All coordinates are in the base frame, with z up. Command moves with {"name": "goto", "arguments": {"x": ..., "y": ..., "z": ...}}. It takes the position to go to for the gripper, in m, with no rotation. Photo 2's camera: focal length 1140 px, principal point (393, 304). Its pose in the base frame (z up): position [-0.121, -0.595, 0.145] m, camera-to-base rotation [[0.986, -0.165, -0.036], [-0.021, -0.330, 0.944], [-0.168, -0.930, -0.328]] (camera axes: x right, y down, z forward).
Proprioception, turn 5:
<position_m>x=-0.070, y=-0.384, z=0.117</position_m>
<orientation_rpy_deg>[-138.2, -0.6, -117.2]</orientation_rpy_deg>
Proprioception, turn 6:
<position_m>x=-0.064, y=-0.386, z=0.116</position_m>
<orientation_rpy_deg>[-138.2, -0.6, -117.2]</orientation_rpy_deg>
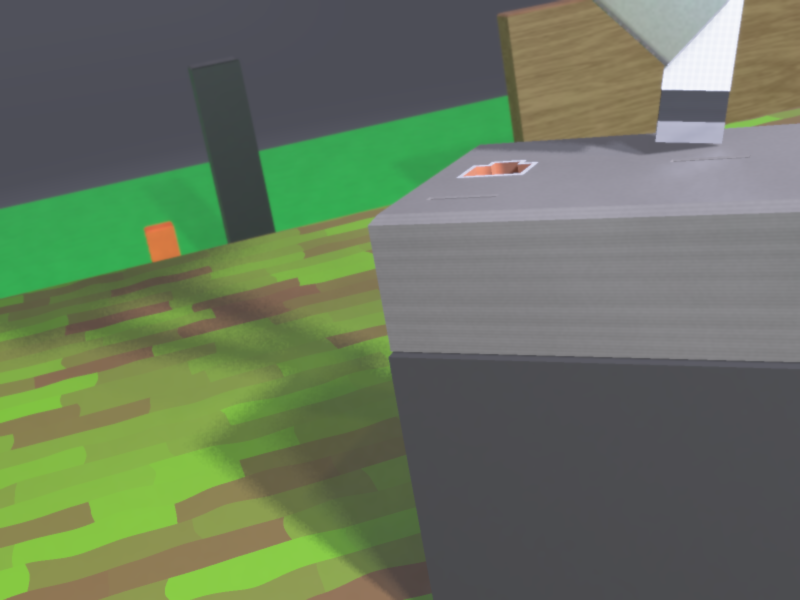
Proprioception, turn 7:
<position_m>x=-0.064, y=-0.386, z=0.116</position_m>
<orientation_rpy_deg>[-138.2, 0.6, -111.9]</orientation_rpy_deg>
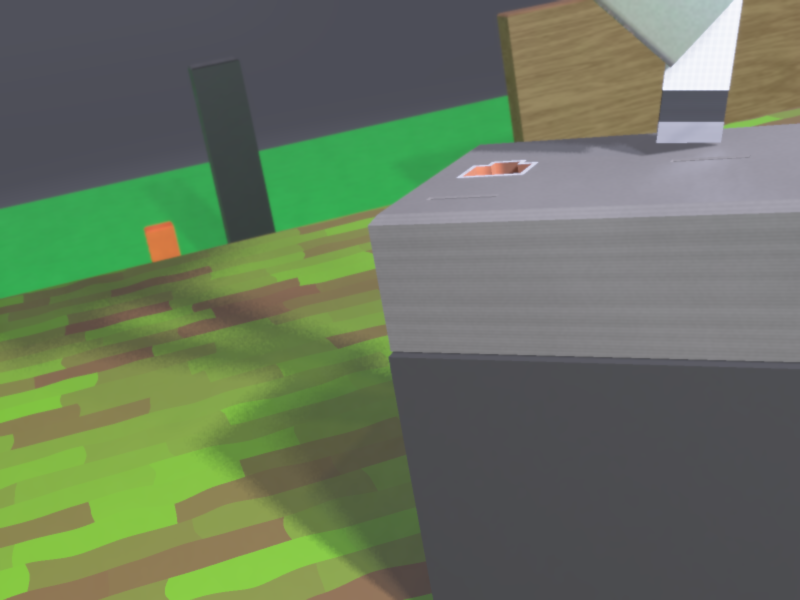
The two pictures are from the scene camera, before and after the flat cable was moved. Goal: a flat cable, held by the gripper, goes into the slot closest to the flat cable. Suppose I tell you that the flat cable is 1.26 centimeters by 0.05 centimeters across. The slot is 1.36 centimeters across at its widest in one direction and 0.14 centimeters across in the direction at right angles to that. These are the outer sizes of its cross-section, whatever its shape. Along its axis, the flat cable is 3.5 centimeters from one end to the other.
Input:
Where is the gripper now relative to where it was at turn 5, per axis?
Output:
x=0.006, y=-0.002, z=-0.001
